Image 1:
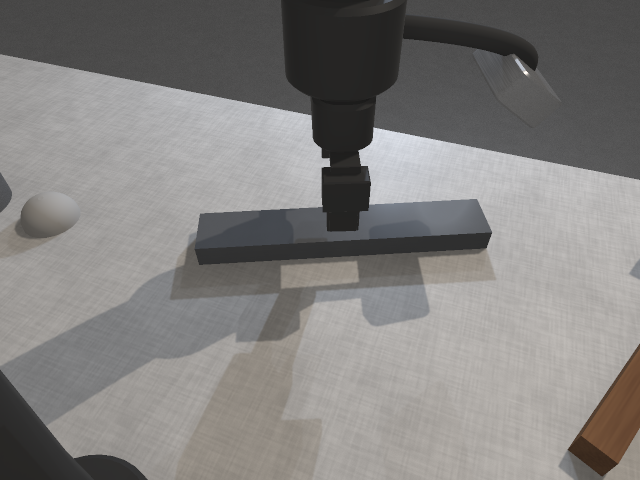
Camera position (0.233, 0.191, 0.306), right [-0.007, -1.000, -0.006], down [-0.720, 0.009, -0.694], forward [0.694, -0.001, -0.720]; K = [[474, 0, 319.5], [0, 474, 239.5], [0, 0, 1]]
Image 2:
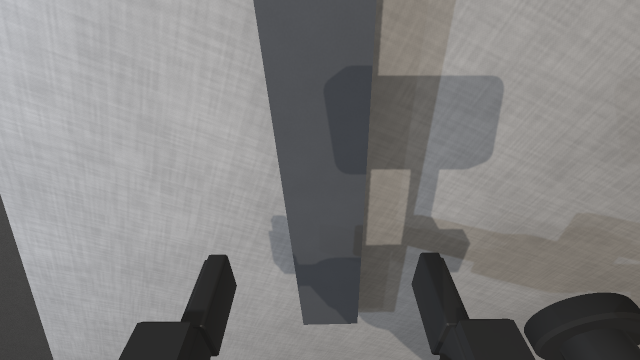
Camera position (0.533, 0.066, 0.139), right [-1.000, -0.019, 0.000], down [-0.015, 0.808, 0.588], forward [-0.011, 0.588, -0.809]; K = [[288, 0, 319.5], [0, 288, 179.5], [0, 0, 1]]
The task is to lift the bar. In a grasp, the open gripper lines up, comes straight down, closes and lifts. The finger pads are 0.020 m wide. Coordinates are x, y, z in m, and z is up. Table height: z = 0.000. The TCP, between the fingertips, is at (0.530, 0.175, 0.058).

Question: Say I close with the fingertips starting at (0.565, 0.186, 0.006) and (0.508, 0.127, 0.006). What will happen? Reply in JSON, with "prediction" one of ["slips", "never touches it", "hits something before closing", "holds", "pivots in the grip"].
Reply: {"prediction": "hits something before closing"}
